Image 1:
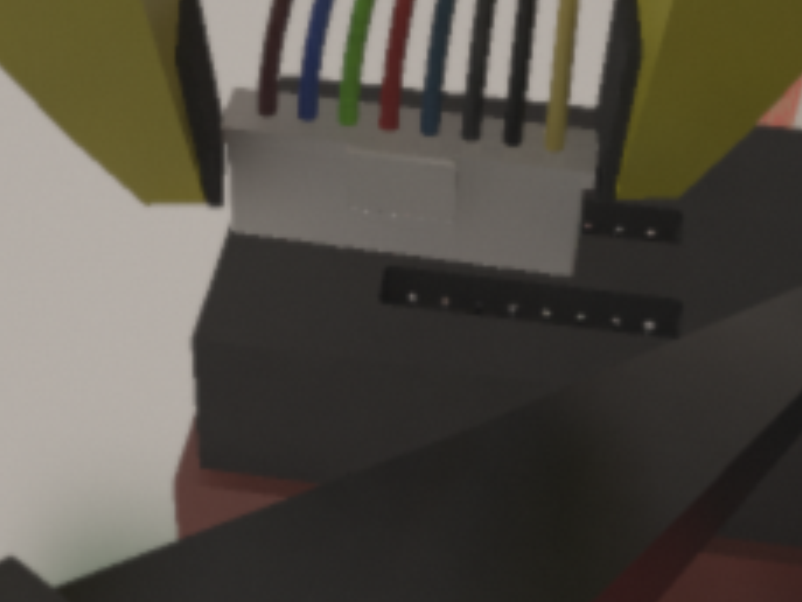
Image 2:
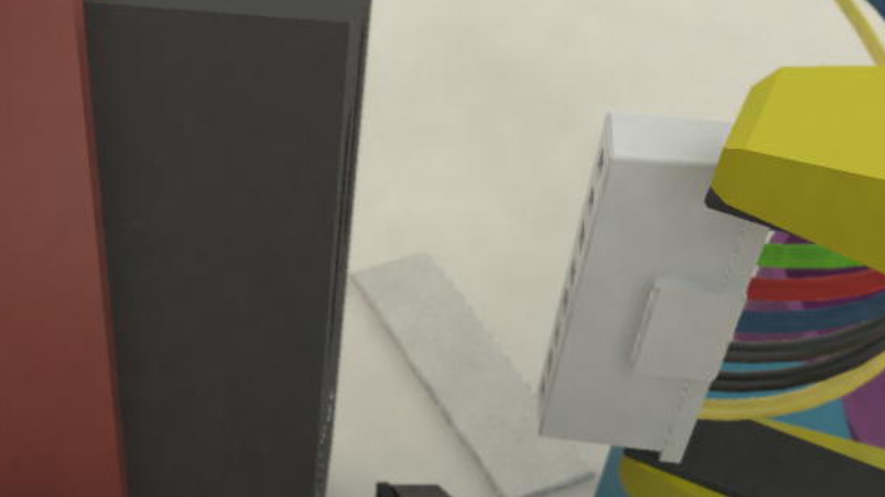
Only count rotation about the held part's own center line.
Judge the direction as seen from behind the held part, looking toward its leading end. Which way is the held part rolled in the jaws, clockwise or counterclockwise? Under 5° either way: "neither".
Clockwise
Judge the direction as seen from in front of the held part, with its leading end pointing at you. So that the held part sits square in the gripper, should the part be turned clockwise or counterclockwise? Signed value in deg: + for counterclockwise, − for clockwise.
-9
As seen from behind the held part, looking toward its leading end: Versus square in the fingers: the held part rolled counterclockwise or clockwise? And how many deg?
Clockwise, 9°
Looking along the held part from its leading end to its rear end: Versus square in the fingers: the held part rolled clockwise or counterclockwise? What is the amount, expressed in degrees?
Counterclockwise, 9°
